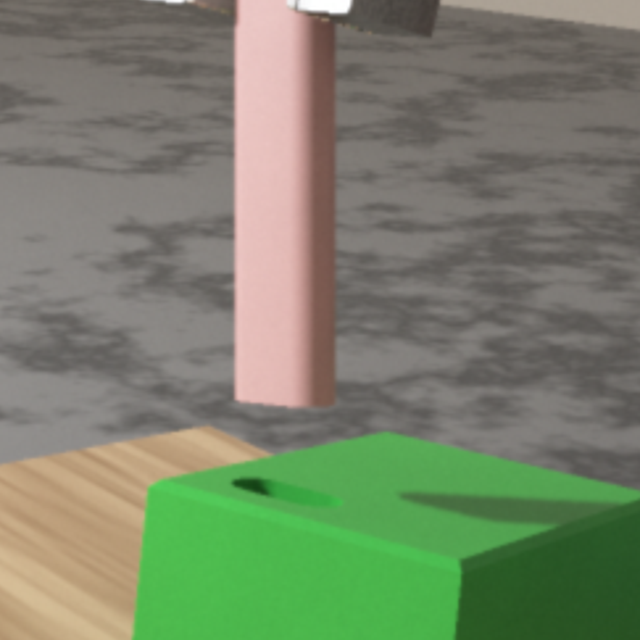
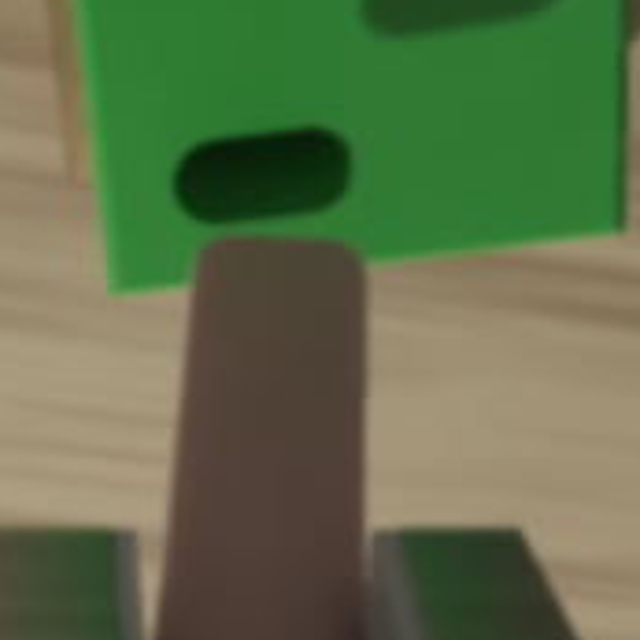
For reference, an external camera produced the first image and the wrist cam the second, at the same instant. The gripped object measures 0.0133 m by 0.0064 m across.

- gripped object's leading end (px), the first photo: (285,401)
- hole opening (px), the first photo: (286,492)
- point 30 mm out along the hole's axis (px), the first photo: (313,240)
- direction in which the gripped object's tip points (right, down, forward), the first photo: [0.00, 1.00, -0.01]
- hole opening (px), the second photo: (263,176)
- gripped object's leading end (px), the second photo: (279,273)
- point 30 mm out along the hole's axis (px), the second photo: (303,379)
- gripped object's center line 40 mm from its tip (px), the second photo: (261,595)
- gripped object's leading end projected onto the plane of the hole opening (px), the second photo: (265,204)
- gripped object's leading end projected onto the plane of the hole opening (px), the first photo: (275,494)

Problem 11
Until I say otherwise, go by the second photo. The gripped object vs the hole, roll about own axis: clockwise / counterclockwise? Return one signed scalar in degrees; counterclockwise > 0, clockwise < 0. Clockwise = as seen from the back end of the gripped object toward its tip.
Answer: -8

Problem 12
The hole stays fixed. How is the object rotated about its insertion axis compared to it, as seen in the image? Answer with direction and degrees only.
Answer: clockwise 8 degrees

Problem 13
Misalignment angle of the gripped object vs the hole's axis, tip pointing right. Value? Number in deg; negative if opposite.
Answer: 7

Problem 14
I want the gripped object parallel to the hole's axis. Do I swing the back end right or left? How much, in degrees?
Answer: right, 7°

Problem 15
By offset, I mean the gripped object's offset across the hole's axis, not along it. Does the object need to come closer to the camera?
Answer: Yes.
